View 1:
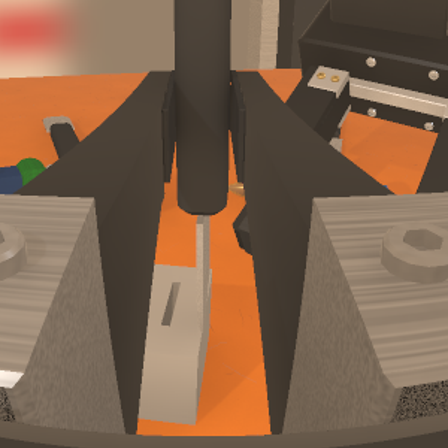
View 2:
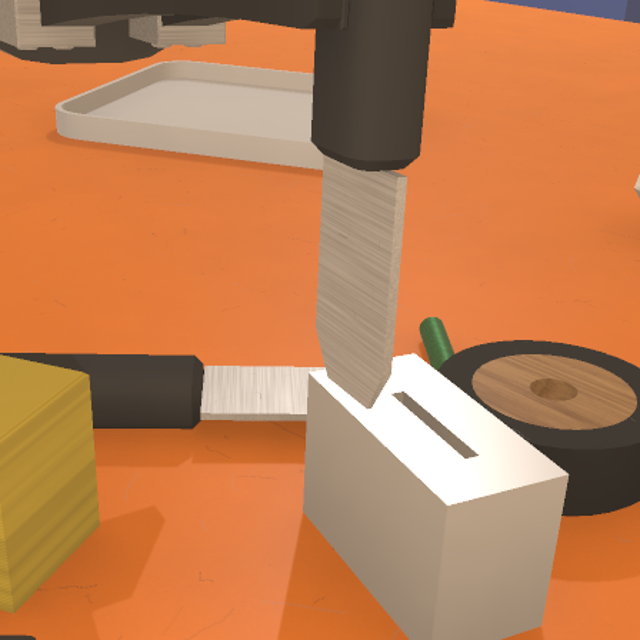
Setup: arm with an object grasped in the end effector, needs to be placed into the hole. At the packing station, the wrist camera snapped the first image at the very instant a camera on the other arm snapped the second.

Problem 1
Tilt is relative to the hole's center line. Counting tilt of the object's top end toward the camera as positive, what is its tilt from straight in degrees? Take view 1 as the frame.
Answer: 2°
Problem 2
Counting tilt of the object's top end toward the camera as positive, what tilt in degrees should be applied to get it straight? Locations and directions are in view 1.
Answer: -2°
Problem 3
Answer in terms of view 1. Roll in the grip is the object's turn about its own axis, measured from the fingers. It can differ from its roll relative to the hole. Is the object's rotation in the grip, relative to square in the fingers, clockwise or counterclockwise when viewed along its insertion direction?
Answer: Clockwise
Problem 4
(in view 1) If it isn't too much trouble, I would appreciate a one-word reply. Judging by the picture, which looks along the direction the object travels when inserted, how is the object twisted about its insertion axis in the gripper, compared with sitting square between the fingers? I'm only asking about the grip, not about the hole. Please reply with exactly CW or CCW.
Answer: CW
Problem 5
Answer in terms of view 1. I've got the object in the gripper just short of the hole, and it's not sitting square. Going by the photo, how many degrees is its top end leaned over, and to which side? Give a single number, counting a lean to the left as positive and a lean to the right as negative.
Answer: 2°
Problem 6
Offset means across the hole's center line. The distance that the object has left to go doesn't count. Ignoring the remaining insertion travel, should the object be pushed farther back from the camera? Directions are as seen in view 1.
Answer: Yes.
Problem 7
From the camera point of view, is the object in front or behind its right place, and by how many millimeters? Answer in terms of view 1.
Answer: In front, 11.0 mm
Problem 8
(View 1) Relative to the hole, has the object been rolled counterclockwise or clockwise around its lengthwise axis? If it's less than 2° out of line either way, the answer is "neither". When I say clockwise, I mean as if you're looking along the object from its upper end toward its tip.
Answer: neither
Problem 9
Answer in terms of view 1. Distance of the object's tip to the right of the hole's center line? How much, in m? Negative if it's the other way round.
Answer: 0.0102
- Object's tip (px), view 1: (203, 315)
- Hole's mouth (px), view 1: (171, 302)
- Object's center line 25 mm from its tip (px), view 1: (203, 248)
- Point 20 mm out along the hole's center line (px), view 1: (171, 251)
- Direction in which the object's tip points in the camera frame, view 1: [0.00, 0.96, 0.29]
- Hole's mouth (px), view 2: (432, 423)
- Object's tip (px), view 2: (348, 392)
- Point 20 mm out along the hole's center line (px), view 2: (444, 316)
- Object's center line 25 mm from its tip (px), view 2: (357, 252)
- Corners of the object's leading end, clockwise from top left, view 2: (327, 377), (331, 376), (371, 408), (367, 409)
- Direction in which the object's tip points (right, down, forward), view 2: [-0.06, 0.90, 0.43]
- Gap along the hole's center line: 0.0035 m
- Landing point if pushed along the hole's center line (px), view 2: (347, 409)
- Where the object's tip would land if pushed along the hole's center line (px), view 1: (203, 324)
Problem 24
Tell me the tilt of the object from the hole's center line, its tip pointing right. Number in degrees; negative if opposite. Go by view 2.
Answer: 0
